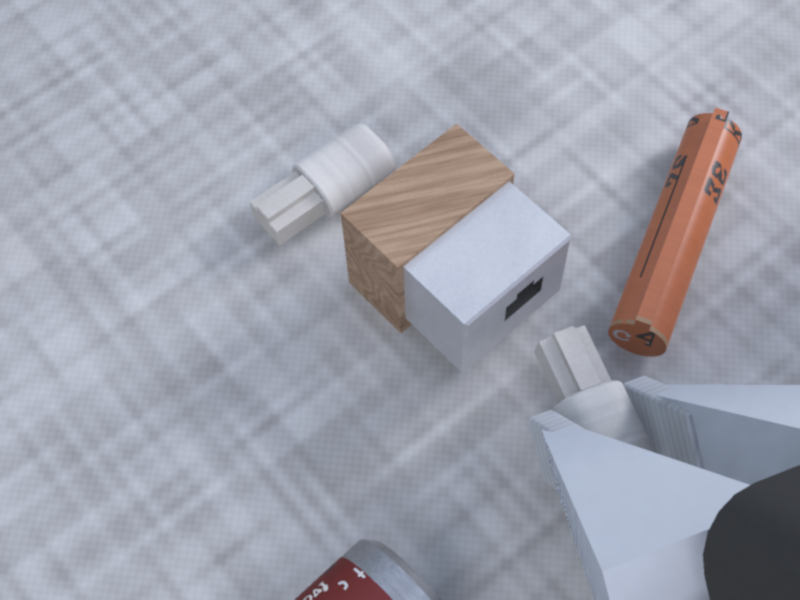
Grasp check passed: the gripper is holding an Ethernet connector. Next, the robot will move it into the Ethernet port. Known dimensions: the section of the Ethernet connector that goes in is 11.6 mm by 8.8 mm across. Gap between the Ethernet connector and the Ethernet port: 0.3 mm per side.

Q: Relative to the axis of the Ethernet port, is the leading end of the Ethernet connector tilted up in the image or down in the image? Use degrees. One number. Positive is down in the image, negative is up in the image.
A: -21
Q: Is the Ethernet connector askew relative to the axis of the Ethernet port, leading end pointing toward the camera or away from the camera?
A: Away
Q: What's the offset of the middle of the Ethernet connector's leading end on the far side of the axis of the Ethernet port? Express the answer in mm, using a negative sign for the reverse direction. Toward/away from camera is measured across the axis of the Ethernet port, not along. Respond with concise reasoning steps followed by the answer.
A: Leading end at [558, 337], Ethernet port at [523, 298]
Gap along the axis ≈ 11.6 mm
Pushed straight in, it lands at [523, 305]
Its miss has a component of 3.9 px away from the camera
Scale that way ≈ 1.23 px/mm
Offset = 3.9 / 1.23 = 3.2 mm
Final answer: 3.2
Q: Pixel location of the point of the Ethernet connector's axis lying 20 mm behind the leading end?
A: [595, 415]
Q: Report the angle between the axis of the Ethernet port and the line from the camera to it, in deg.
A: 73°
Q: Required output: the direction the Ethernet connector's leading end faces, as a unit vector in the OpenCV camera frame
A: [-0.37, -0.86, 0.34]
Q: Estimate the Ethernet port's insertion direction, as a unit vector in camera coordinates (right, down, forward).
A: [-0.67, -0.65, 0.36]
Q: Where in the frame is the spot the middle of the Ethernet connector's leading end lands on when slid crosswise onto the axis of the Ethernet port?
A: [559, 331]
